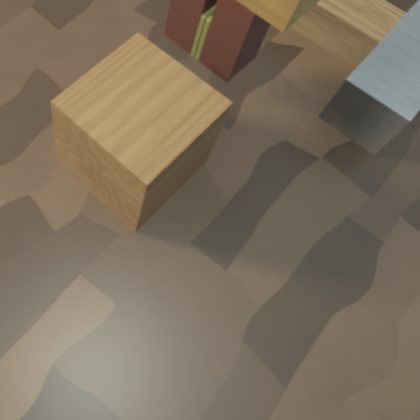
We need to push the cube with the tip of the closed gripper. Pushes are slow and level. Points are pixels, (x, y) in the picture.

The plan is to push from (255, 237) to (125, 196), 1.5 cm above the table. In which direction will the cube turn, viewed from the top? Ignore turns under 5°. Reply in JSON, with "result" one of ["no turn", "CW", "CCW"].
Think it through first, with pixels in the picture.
In the picture, it goes mostly left.
The center of mass is at (136, 134). Projected to the push's height, it's at (135, 140).
The push's line passes below the center of mass.
Pushing left, below the center of mass, turns it clockwise.
Answer: {"result": "CW"}
